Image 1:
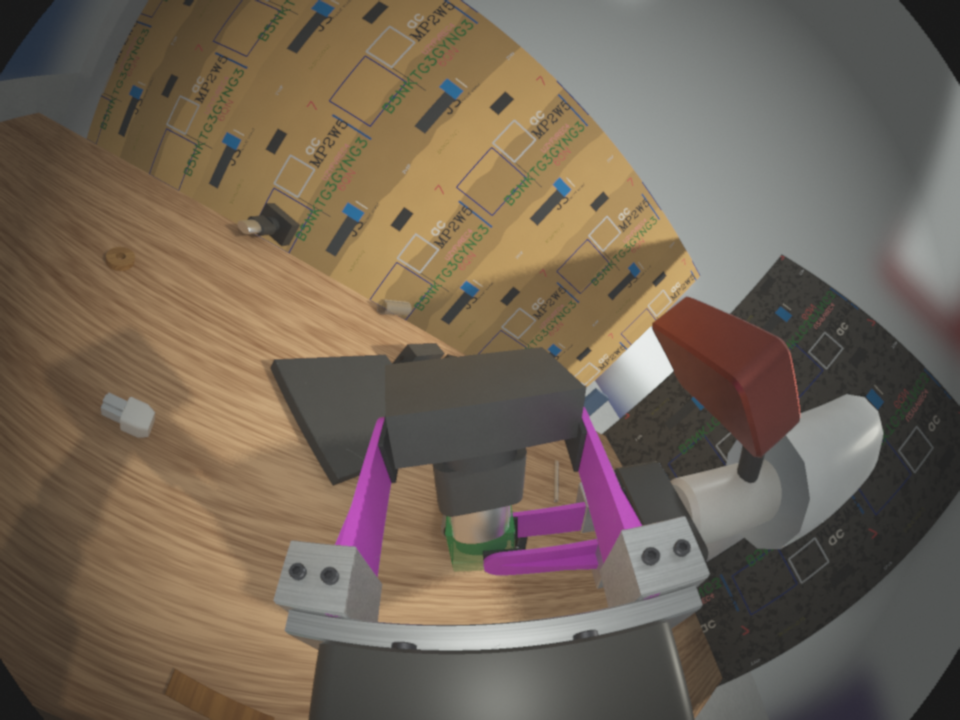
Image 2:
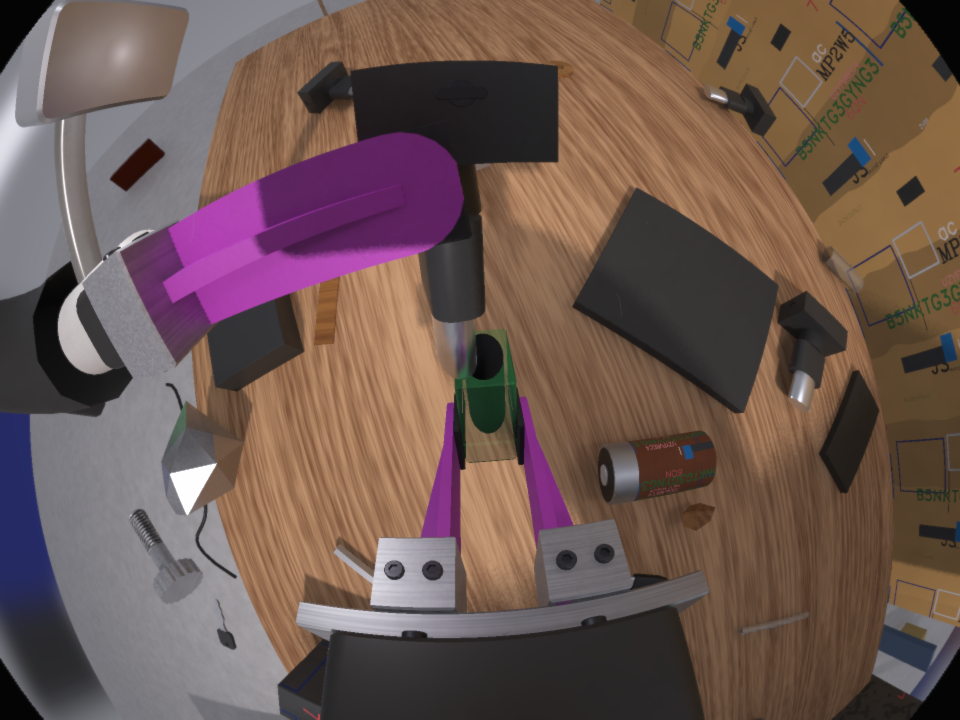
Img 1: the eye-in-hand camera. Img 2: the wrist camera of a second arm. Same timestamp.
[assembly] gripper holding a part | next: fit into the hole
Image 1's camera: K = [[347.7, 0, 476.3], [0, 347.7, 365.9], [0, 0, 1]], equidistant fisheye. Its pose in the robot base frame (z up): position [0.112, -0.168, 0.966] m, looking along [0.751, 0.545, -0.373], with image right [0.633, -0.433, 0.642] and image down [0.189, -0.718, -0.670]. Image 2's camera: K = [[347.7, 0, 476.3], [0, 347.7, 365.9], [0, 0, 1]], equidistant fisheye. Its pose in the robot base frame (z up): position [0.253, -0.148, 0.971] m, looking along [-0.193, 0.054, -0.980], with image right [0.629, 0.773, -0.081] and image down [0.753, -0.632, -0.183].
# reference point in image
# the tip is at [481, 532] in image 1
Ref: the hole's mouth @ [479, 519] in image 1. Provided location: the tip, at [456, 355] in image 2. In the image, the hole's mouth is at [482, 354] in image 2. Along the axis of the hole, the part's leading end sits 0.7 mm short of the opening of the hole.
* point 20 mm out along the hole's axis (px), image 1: [476, 488]
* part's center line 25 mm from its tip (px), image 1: [480, 492]
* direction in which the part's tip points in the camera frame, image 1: [0.02, 0.91, 0.42]
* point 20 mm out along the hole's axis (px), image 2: [477, 293]
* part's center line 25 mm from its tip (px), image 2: [449, 278]
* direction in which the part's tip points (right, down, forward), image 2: [0.04, 0.79, 0.62]
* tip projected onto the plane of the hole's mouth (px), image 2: [456, 357]
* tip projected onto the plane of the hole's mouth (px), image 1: [481, 533]
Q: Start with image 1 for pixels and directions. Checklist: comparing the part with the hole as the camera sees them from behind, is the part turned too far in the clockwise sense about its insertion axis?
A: No
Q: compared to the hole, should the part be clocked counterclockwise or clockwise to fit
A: clockwise
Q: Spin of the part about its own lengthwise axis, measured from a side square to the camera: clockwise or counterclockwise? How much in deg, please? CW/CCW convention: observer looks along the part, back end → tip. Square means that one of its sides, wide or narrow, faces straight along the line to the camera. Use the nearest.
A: 14 degrees counterclockwise
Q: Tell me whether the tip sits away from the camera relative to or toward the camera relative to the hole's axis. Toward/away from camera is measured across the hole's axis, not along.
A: toward
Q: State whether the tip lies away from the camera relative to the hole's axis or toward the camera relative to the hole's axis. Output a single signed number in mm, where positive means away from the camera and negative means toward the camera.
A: -8.0
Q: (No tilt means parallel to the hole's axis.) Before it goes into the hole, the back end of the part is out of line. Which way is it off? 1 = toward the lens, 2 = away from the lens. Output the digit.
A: 2
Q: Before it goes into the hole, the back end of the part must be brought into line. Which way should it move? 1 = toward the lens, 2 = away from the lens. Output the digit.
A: 1
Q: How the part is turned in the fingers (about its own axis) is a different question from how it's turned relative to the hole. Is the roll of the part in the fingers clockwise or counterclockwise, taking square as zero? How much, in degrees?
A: 13 degrees counterclockwise
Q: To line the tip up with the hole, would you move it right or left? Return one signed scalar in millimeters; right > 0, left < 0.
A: -0.3
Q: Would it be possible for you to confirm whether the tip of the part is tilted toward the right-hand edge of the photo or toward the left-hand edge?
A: It is tilted toward the left-hand edge.
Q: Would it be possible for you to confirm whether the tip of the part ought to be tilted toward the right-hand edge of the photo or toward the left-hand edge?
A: It ought to be tilted toward the right-hand edge.
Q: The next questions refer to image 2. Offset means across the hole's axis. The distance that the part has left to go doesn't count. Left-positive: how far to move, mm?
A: -8.0 mm
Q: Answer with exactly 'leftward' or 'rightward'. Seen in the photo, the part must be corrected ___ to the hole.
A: rightward
